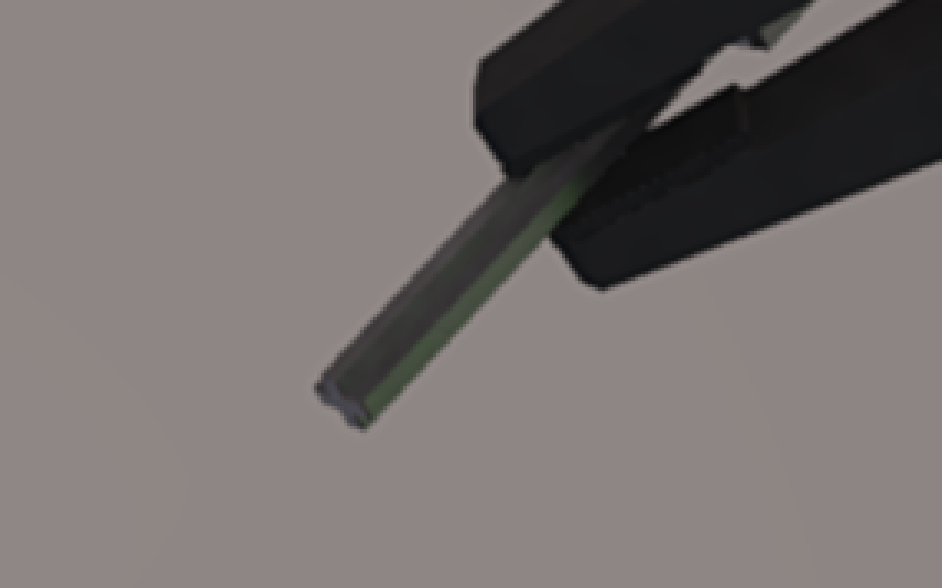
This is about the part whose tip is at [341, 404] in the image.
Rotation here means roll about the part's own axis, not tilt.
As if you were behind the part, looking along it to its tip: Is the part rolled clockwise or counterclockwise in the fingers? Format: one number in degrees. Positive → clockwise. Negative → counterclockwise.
-12

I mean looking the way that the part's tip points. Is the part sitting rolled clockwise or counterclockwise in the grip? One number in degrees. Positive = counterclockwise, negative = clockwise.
12

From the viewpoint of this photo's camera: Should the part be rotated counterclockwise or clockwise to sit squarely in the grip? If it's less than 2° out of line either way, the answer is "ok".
Counterclockwise
